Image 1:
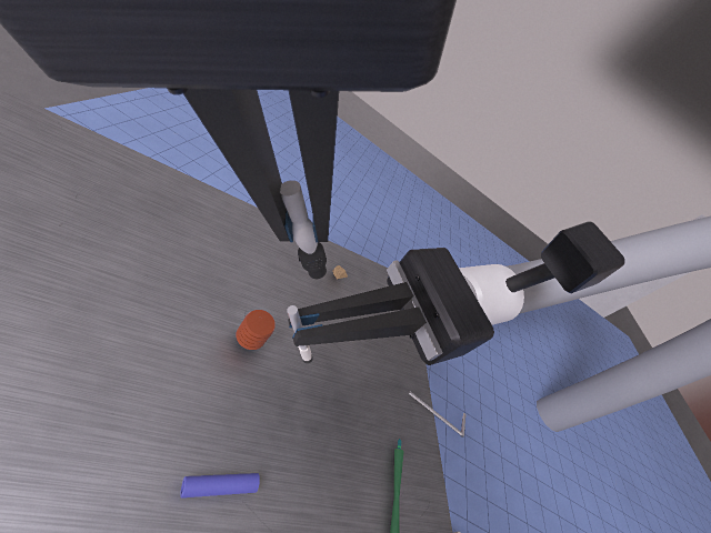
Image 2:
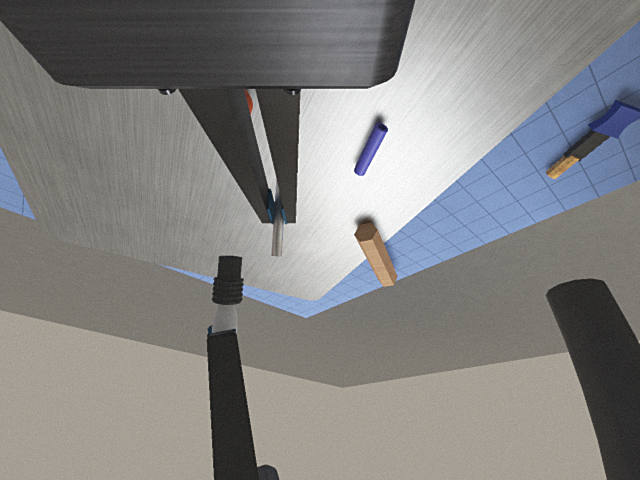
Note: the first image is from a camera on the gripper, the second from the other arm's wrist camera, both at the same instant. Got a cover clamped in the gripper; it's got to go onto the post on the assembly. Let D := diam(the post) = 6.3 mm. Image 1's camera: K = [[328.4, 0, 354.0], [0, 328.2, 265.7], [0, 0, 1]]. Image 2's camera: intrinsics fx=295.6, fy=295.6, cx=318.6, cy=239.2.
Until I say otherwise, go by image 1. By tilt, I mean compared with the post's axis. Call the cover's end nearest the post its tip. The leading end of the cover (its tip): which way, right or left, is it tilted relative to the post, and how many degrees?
Right, 6°
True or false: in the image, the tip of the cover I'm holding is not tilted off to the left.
True
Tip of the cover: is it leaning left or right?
Right.
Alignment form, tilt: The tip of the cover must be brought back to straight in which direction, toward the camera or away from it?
The tip must be brought back 2° away from the camera.
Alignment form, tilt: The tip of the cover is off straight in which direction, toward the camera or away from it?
The tip is off straight by 2° toward the camera.
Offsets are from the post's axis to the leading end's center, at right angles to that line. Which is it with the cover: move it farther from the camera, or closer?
Move it closer to the camera, 22.4 mm.
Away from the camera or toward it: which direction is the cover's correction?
Toward the camera.
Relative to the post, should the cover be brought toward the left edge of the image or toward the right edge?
It should be brought toward the left edge.
